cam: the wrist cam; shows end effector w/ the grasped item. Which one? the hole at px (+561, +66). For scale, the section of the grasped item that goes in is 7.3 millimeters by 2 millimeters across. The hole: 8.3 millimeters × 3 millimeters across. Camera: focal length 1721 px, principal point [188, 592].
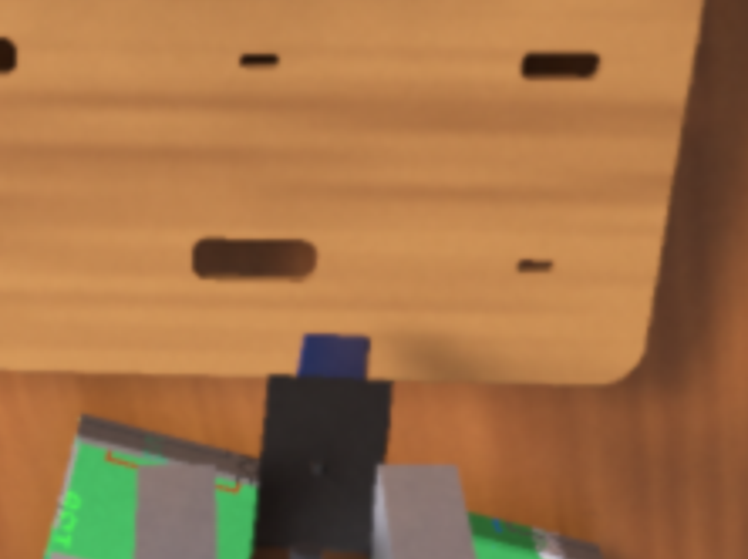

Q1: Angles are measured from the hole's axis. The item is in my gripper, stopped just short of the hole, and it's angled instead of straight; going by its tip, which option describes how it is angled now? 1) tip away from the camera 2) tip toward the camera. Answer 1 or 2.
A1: 1
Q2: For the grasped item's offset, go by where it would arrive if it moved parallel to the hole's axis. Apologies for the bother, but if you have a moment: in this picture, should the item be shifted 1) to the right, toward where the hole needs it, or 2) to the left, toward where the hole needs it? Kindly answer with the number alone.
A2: 1
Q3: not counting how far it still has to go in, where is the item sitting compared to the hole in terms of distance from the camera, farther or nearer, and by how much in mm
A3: farther, 20 mm
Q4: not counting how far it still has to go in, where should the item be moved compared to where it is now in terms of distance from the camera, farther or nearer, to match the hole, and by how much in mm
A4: nearer, 20 mm
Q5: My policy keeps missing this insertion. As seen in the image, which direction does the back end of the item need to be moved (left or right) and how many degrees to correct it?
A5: Right, 2 degrees
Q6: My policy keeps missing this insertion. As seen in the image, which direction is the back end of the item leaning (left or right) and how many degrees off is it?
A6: Left, 2 degrees
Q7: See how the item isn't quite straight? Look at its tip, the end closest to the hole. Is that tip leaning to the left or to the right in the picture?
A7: Right
